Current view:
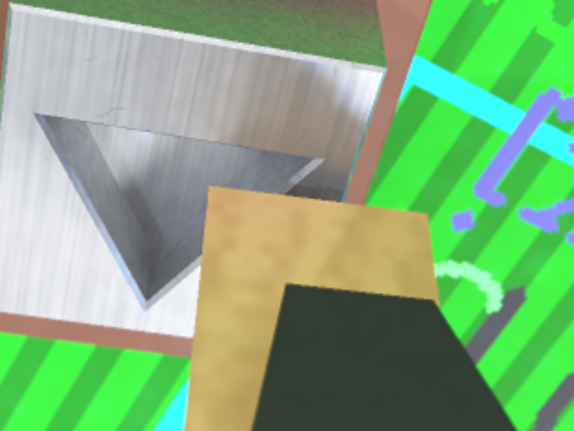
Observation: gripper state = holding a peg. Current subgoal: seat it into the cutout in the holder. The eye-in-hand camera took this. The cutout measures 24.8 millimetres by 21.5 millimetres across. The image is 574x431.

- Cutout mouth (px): (168,199)
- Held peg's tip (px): (308,246)
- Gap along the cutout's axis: 2.7 mm
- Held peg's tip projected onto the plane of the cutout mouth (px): (307,226)
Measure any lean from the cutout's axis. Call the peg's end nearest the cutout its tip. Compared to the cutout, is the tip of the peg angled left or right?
Right.
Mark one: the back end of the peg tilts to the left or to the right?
left
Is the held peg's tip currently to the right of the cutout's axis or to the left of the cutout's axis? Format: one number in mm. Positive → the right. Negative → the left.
13.2
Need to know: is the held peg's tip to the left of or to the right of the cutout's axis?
Right
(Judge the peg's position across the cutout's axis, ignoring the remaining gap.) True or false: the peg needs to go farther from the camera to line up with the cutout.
False
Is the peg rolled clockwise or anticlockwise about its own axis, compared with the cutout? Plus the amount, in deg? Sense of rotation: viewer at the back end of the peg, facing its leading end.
3° anticlockwise
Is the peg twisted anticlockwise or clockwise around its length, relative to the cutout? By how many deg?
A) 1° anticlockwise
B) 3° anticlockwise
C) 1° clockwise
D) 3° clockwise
B
